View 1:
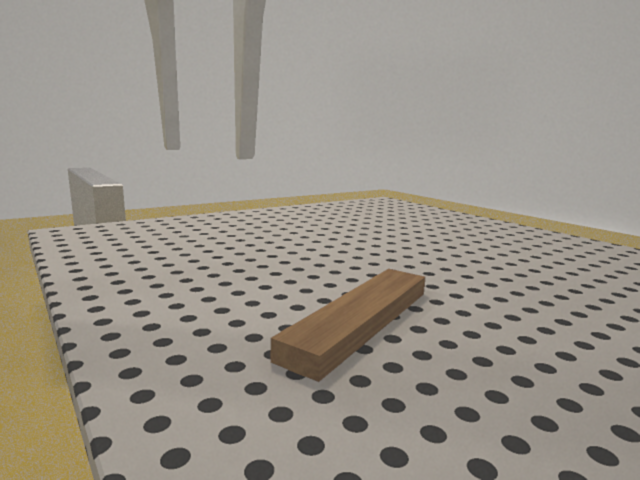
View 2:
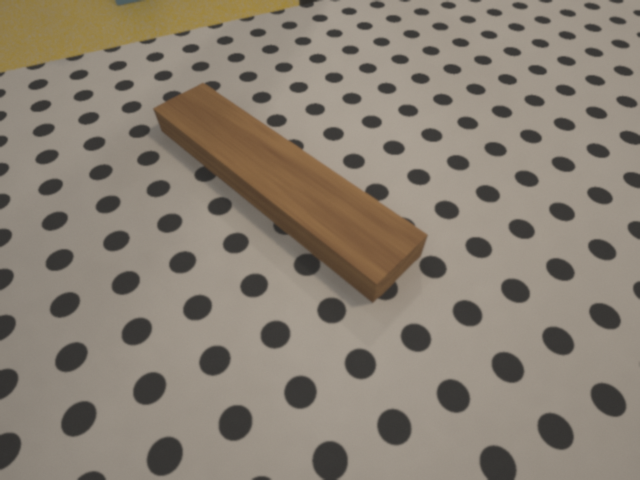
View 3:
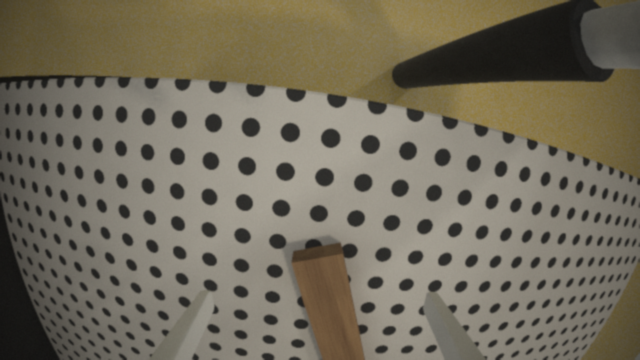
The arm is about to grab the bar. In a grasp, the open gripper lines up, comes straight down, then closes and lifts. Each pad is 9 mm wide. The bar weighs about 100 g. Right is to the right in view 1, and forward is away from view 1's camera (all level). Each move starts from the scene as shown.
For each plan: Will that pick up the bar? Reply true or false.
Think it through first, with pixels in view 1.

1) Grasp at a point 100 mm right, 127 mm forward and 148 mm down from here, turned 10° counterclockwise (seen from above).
Open fingertips: (327, 307) and (395, 328)
Their height above the table: 5 mm
Way in: clear.
The fingers overlap it by 15 mm from their tips.
Width at the pads: 42 mm
Once gripped, the pads press on it head-on.
Weight: about 100 g
Center of mass: (361, 311), 1 mm horizontally from the middle of where it's gripped
The pads can hold that.
Answer: true

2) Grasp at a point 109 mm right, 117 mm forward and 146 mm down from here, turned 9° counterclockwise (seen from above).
Open fingertips: (337, 309) and (407, 331)
Their height above the table: 6 mm
Way in: clear.
The fingers overlap it by 14 mm from their tips.
Width at the pads: 42 mm
Once gripped, the pads press on it head-on.
Weight: about 100 g
Center of mass: (361, 311), 3 mm horizontally from the middle of where it's gripped
The pads can hold that.
Answer: true

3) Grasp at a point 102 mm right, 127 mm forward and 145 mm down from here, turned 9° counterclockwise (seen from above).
Open fingertips: (330, 303) and (397, 325)
Their height above the table: 8 mm
Way in: clear.
The fingers overlap it by 12 mm from their tips.
Width at the pads: 42 mm
Once gripped, the pads press on it head-on.
Weight: about 100 g
Center of mass: (361, 311), 1 mm horizontally from the middle of where it's gripped
The pads can hold that.
Answer: true

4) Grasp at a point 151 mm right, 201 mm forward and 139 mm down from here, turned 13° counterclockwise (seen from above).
Open fingertips: (372, 274) and (434, 288)
Their height above the table: 13 mm
Way in: clear.
The fingers overlap it by 7 mm from their tips.
They meet a corner or a slope.
That's too steep for friction to hold.
Answer: false

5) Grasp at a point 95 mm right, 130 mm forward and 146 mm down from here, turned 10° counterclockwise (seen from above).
Open fingertips: (322, 303) and (389, 323)
Their height above the table: 7 mm
Way in: clear.
The fingers overlap it by 13 mm from their tips.
Width at the pads: 42 mm
Once gripped, the pads press on it head-on.
Weight: about 100 g
Center of mass: (361, 311), 1 mm horizontally from the middle of where it's gripped
The pads can hold that.
Answer: true
